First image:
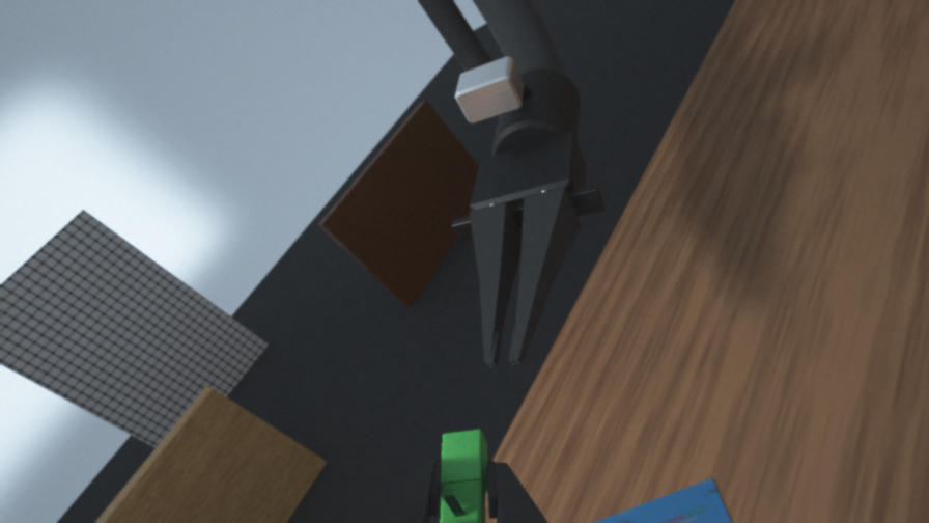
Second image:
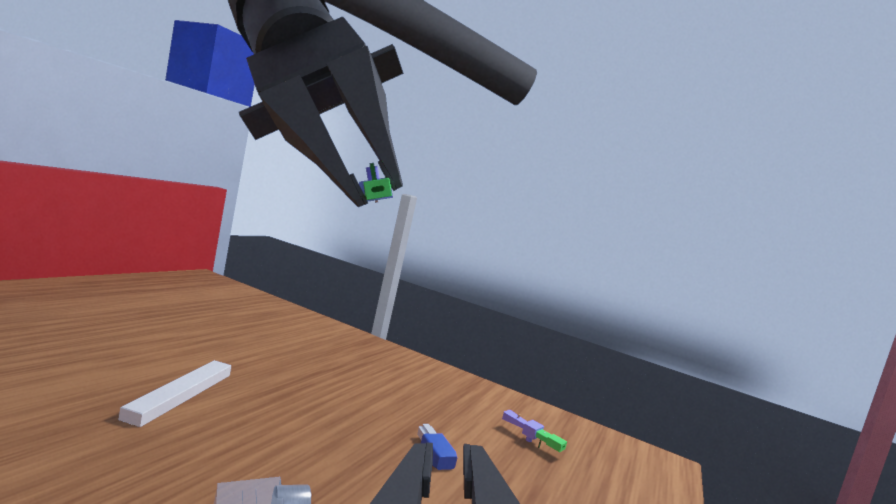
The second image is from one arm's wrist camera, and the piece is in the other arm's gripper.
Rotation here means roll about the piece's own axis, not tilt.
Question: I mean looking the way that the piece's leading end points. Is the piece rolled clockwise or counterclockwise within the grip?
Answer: Counterclockwise

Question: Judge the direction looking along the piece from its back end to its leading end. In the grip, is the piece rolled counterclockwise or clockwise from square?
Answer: Counterclockwise

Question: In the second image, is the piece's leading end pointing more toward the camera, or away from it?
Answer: Toward

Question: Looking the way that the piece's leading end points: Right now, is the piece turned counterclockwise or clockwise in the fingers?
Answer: Counterclockwise
